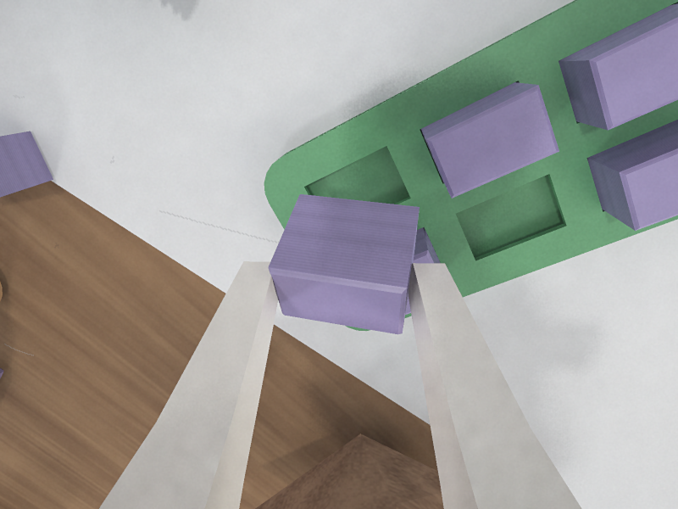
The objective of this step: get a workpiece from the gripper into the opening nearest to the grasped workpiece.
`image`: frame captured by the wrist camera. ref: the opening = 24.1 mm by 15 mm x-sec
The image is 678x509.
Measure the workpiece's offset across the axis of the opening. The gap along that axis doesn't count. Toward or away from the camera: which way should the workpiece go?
Away from the camera
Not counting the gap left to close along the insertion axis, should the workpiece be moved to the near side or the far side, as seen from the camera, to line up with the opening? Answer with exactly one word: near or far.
far
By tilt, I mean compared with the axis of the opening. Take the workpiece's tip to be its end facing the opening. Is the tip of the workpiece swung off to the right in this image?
Yes.
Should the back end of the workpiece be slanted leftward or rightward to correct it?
It should be slanted rightward.
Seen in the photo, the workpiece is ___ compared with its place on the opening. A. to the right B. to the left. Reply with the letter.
A
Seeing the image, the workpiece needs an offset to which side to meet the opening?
The left
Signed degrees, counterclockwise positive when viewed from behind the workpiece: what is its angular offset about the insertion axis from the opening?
-28
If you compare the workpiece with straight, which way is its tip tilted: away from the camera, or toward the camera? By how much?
Toward the camera, 26 degrees
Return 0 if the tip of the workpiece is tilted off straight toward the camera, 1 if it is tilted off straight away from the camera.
0
